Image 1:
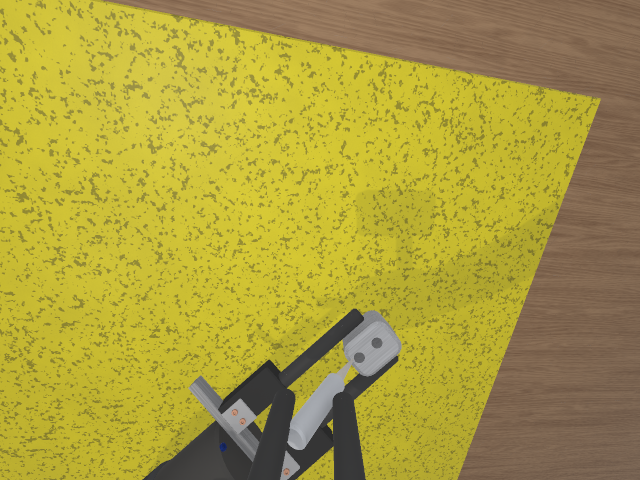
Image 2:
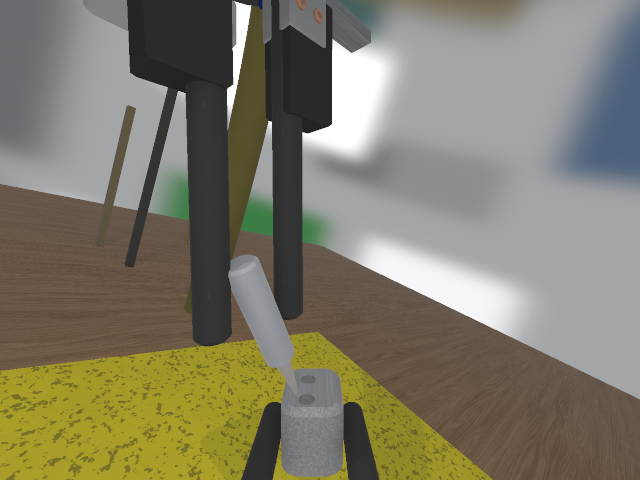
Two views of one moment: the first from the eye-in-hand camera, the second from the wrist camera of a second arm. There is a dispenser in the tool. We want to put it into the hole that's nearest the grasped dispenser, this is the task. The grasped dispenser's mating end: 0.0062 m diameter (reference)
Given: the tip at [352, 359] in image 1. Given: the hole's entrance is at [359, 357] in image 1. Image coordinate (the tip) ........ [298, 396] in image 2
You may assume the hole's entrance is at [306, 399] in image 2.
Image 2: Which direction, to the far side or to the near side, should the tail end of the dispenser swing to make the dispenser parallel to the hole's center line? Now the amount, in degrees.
far side, 23°
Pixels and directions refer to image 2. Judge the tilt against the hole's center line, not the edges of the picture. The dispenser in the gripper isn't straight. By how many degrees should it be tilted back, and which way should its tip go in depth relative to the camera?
23°, tip toward the camera
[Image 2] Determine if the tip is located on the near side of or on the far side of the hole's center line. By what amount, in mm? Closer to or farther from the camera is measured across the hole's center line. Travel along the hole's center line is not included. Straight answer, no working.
near side, 3 mm
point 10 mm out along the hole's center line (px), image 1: [361, 365]
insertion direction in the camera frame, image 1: [0.03, -0.03, 1.00]
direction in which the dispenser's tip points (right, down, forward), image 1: [0.48, -0.12, 0.87]
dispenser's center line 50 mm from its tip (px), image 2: [257, 303]
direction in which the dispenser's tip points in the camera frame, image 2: [0.23, 0.86, 0.45]
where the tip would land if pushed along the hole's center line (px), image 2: [298, 404]
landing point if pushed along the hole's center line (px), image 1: [352, 357]
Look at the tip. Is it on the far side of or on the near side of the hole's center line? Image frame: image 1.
near side
